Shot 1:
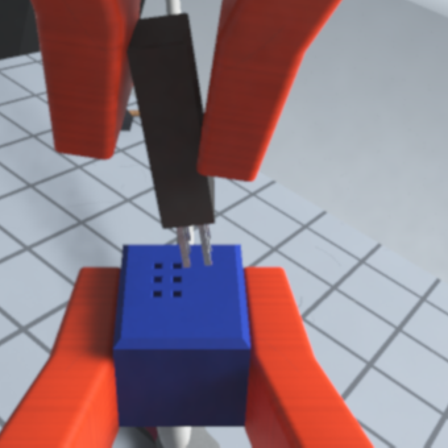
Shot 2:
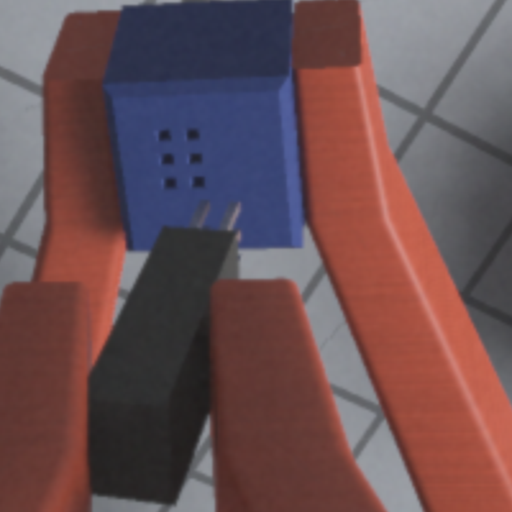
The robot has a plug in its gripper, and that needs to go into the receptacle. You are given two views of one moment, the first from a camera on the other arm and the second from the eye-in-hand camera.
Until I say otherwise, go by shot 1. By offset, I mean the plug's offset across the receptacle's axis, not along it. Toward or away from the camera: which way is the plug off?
Toward the camera
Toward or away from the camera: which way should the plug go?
Away from the camera
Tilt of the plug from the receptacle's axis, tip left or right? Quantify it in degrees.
right, 9 degrees
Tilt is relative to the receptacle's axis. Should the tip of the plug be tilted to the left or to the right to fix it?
The tip should be tilted to the left.
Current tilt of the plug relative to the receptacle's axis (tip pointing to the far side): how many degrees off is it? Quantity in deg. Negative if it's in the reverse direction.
-6
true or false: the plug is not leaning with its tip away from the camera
true
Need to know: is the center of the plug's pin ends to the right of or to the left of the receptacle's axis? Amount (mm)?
right, 3.9 mm
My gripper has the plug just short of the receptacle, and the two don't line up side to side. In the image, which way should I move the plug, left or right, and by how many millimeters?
Left, 3.9 mm
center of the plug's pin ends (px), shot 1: (197, 251)
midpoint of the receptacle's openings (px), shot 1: (166, 279)
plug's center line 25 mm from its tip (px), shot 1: (164, 66)
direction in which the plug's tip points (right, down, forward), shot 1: [0.15, 0.88, 0.46]
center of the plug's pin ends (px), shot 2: (221, 230)
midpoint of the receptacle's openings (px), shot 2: (180, 159)
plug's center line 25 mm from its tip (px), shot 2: (143, 413)
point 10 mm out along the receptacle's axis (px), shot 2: (170, 226)
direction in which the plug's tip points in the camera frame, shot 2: [0.28, -0.36, 0.89]
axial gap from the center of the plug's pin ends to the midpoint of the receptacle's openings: 7.3 mm
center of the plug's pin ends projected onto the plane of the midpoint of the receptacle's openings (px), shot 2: (226, 182)
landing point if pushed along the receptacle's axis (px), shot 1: (197, 293)
